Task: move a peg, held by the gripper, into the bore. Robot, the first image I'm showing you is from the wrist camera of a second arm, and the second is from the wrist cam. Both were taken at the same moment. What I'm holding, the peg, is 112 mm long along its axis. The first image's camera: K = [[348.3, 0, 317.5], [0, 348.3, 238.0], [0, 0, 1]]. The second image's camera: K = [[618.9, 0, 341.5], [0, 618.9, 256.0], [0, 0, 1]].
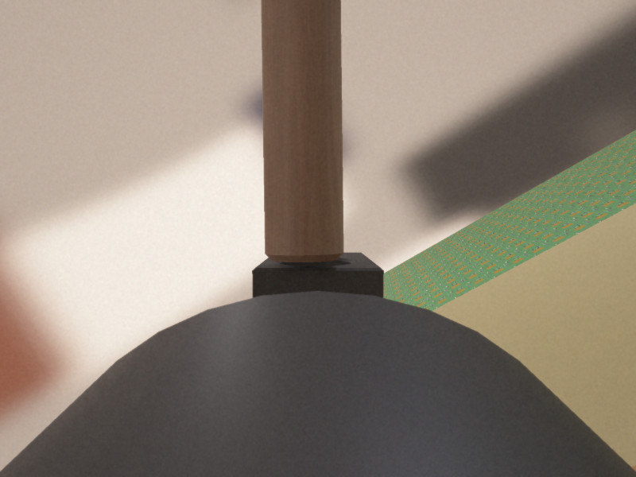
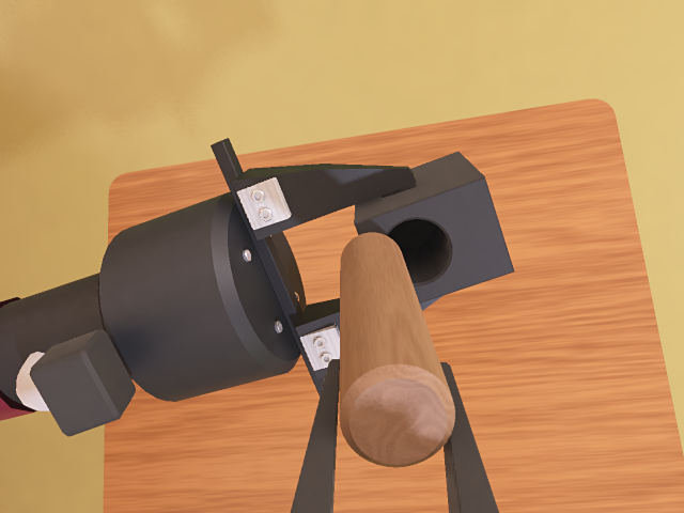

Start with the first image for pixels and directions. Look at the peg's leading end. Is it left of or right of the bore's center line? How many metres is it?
Left, 0.0035 m
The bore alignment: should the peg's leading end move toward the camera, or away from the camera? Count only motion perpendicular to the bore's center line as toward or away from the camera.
Away
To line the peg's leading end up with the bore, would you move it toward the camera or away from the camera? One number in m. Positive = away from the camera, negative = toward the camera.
0.0166
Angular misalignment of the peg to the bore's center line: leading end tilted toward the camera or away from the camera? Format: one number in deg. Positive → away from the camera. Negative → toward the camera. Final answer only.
-3
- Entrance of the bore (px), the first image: [315, 260]
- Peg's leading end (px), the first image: [304, 259]
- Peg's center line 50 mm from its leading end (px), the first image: [302, 90]
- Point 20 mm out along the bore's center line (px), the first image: [315, 202]
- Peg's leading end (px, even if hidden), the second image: [371, 261]
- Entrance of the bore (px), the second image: [416, 252]
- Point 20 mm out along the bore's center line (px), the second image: [420, 269]
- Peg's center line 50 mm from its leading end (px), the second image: [379, 309]
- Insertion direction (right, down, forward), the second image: [0.04, -0.30, 0.95]
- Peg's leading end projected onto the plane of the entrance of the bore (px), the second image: [371, 259]
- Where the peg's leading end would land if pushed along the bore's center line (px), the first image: [304, 267]
